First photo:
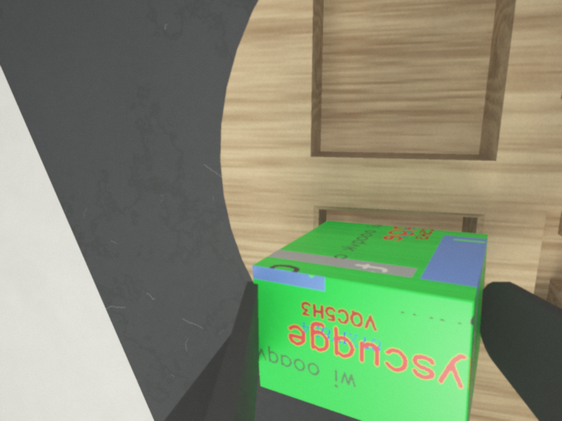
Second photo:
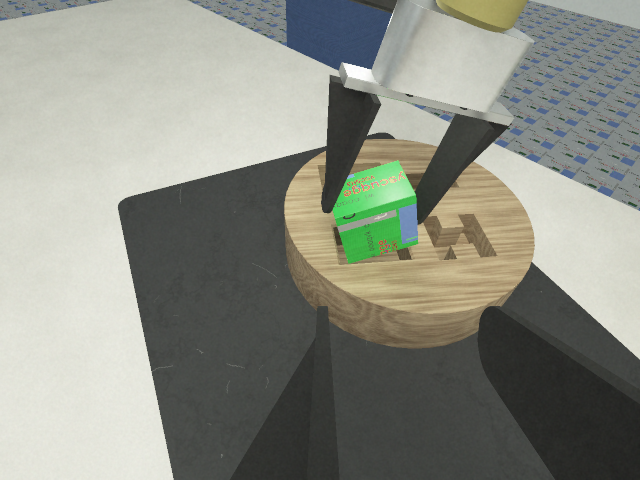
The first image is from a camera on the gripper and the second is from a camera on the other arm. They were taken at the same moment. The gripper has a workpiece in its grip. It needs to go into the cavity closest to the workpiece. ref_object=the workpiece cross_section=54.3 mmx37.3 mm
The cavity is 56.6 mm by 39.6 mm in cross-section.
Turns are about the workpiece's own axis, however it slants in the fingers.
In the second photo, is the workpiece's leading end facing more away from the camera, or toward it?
away
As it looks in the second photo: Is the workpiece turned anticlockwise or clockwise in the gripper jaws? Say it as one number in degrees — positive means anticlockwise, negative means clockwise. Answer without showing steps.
3
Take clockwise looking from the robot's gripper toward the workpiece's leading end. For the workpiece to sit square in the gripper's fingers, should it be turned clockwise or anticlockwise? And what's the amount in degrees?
clockwise, 3 deg
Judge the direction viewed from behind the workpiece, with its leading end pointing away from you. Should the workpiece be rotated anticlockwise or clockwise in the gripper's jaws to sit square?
clockwise
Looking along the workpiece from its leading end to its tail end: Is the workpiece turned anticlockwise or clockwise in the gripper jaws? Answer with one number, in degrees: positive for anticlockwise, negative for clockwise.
-3
